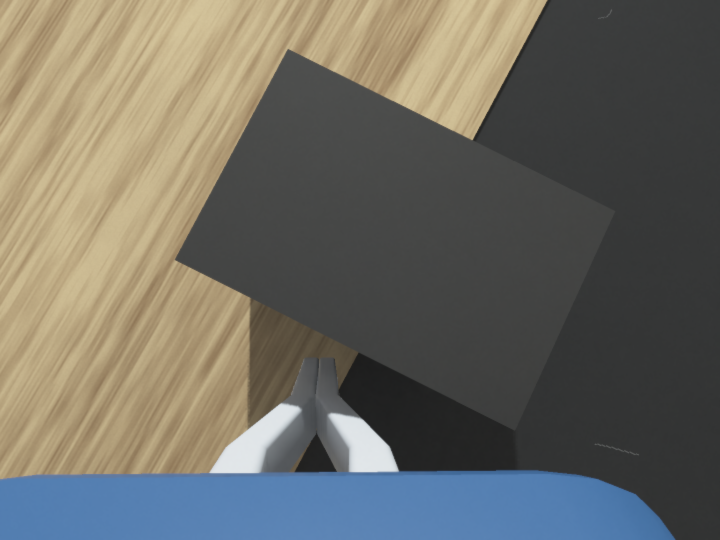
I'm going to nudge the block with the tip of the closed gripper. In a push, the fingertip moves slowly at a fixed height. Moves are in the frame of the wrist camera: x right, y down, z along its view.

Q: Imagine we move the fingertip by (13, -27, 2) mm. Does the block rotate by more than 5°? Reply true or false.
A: false

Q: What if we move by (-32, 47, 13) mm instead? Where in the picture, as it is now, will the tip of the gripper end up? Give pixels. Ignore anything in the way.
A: (233, 497)

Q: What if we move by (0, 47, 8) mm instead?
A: (322, 506)

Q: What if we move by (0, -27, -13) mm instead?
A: (315, 296)

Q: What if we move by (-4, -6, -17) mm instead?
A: (299, 372)

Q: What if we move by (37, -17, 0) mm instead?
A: (433, 324)
